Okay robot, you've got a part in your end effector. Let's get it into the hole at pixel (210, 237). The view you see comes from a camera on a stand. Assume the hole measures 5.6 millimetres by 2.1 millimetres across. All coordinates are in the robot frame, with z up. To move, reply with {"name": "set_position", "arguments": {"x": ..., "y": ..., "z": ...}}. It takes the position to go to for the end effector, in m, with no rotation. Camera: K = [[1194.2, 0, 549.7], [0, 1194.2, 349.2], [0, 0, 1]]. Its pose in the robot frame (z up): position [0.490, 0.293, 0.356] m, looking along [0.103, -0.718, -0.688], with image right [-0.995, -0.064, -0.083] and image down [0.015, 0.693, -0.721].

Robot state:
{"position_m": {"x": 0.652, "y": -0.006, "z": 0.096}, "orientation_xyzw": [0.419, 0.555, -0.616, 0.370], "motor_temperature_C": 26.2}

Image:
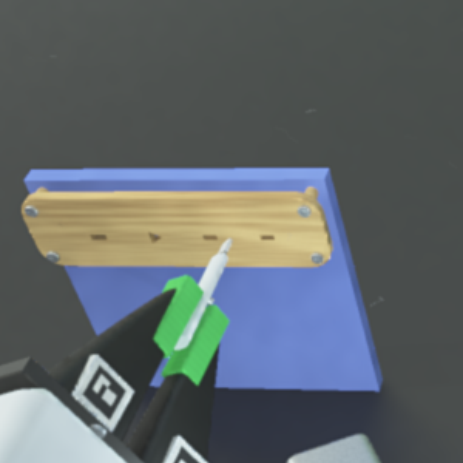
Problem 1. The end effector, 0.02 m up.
{"name": "set_position", "arguments": {"x": 0.652, "y": -0.006, "z": 0.116}}
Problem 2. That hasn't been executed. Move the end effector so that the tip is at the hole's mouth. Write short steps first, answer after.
Now at {"x": 0.652, "y": -0.006, "z": 0.096}
Move by {"x": 0.010, "y": -0.008, "z": -0.004}
x: 0.652 + 0.010 = 0.662
y: -0.006 - 0.008 = -0.014
z: 0.096 - 0.004 = 0.092
=> {"name": "set_position", "arguments": {"x": 0.662, "y": -0.014, "z": 0.092}}
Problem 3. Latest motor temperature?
26.2 C
